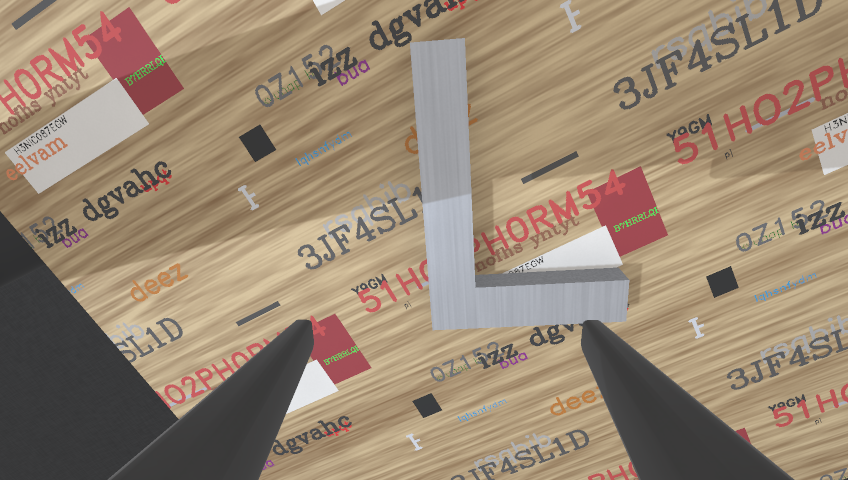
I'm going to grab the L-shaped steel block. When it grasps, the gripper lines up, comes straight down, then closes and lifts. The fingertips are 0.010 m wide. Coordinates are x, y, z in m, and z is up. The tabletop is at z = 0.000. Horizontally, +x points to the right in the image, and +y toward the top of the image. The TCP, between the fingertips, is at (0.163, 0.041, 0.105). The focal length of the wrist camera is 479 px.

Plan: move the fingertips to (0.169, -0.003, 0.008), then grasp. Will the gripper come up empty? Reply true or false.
true
